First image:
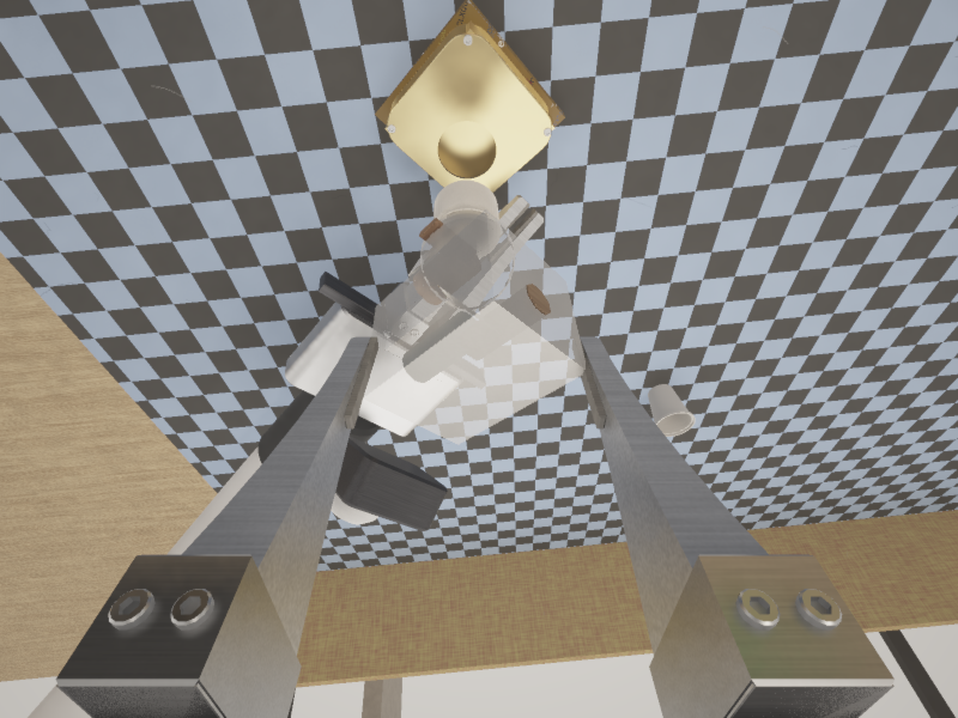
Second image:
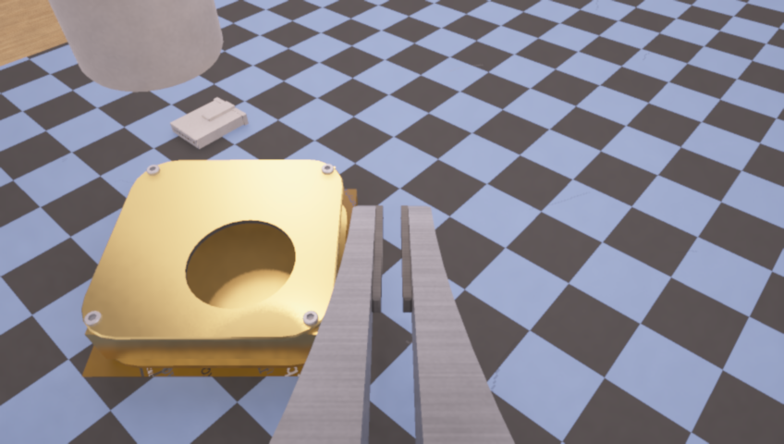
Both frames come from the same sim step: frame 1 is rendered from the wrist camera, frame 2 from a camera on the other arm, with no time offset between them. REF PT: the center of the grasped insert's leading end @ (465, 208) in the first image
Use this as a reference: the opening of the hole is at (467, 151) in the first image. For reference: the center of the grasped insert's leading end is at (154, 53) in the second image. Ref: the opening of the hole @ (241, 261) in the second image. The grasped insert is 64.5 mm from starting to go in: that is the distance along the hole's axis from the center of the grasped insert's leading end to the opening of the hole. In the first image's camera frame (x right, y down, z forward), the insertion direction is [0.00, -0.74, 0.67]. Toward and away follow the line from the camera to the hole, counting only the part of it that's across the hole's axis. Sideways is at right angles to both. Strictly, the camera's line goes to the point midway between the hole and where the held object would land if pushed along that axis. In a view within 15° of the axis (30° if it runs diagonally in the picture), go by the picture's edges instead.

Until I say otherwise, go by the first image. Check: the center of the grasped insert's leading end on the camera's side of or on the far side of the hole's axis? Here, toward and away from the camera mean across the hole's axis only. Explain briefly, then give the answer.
The first image: tip at (465, 208), hole at (467, 151)
The second image: tip at (154, 53), hole at (241, 261)
Let g be the gap along the axis, d the offset away from the first image's camera, and s the offset to the right in the first image
s ≈ 0.1 mm
In the first image it looks 22.4 mm out along the axis: 0.42 g + 0.91 d = 22.4
In the second image it looks 44.6 mm out along the axis: 0.63 g - 0.74 d + 0.23 s = 44.6
Solving: g = 64.6 mm, d = -5.2 mm
=> Camera's side
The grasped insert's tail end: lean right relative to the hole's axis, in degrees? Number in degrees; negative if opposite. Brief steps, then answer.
Tip at (465, 208)
50 mm back along its center line: (468, 283)
If it were straight, that would be at (463, 283)
The difference has a component of 4.9 px right
At about 2.81 px/mm, that's 4.9 / 2.81 = 1.7 mm
Its tail end leans asin(1.7 / 50) = 2° that way, so its tip points left
=> +2
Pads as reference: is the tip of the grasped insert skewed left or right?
Left
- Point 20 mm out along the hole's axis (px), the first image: (466, 169)
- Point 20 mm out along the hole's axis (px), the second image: (223, 215)
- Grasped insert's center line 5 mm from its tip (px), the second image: (146, 30)
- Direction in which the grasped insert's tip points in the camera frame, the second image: [-0.01, 0.66, 0.75]
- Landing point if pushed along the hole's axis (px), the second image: (231, 250)
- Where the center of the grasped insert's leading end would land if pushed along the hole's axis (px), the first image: (467, 141)
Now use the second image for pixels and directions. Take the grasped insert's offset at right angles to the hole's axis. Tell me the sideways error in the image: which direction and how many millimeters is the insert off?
Left, 1.5 mm
